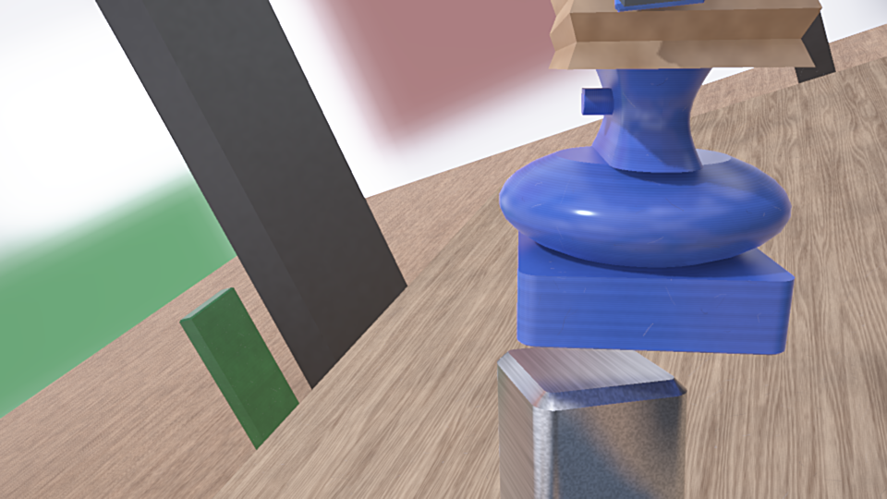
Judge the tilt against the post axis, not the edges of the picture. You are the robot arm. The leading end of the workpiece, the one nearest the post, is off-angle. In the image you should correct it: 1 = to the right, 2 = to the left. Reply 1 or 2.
1

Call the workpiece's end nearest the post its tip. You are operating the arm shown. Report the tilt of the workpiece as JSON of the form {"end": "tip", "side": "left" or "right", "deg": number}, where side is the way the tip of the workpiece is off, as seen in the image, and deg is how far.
{"end": "tip", "side": "left", "deg": 3}

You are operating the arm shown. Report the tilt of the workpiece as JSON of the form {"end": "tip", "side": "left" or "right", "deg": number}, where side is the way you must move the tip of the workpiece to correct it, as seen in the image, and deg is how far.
{"end": "tip", "side": "right", "deg": 3}

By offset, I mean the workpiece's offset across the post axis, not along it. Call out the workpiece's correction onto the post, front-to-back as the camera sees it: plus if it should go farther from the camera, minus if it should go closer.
-2 mm

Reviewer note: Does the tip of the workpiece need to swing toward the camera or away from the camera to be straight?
The tip needs to swing 5° toward the camera.

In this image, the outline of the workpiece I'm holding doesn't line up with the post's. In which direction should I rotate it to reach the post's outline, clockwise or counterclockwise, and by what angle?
Counterclockwise, 18°.

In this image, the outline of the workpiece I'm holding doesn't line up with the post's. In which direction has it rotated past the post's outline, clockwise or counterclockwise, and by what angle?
Clockwise, 18°.

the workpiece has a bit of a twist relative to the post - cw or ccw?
cw

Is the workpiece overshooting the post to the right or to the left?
right

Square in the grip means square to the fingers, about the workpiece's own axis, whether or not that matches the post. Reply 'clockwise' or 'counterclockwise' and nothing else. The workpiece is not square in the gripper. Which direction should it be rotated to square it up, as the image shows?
clockwise

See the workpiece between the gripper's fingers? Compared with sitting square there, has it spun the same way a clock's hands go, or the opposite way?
It has spun the opposite way to a clock's hands, by 8°.

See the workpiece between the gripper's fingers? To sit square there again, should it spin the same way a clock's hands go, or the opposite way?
It should spin the same way as a clock's hands, by 8°.
